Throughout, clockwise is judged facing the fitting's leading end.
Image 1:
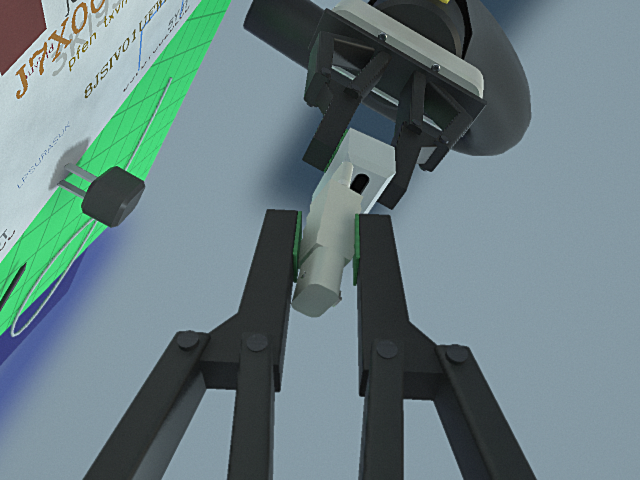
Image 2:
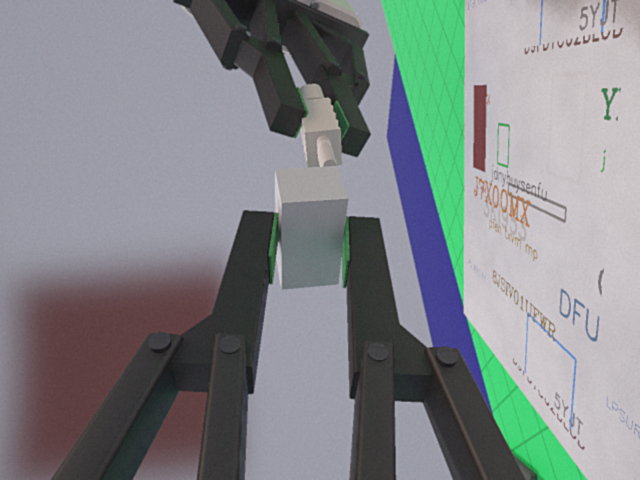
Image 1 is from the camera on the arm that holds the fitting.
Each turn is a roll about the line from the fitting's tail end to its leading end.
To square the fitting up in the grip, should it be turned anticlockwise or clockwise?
clockwise

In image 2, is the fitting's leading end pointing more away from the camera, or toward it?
toward
